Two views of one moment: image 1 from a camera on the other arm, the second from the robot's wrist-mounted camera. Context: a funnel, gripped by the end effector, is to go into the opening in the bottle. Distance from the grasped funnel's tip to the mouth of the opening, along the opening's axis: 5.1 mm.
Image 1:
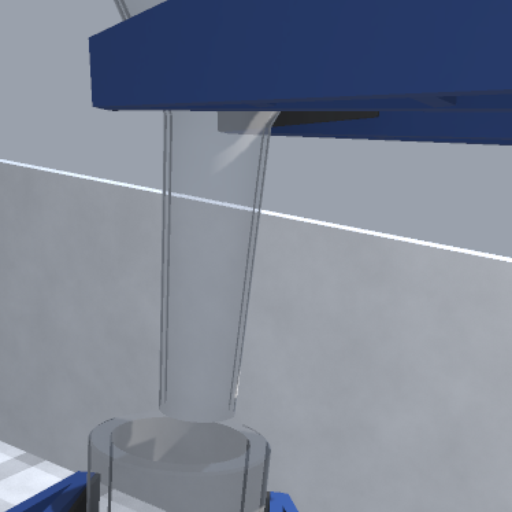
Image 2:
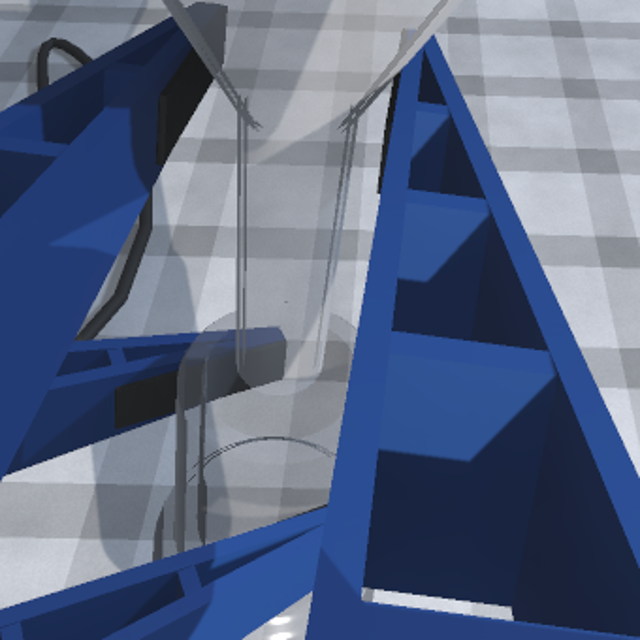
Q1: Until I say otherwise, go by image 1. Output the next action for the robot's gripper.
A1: It's lined up and straight, so guide it straight in.

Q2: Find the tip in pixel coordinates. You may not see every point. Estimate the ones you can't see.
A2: (197, 410)

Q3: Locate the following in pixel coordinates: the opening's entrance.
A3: (181, 438)

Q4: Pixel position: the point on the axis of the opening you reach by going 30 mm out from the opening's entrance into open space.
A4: (194, 235)

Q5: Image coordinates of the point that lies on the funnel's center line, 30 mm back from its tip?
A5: (212, 198)

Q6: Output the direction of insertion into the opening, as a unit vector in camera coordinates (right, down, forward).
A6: [-0.10, 0.94, 0.33]

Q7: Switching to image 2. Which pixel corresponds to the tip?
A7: (279, 360)

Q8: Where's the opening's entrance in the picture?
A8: (281, 374)

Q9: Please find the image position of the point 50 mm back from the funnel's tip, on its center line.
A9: (304, 27)

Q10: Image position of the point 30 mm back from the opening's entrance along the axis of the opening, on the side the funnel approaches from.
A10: (294, 195)

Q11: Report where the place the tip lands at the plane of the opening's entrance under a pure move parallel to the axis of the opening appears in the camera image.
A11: (277, 389)

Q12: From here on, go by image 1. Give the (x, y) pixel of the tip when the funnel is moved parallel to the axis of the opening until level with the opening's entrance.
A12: (194, 443)
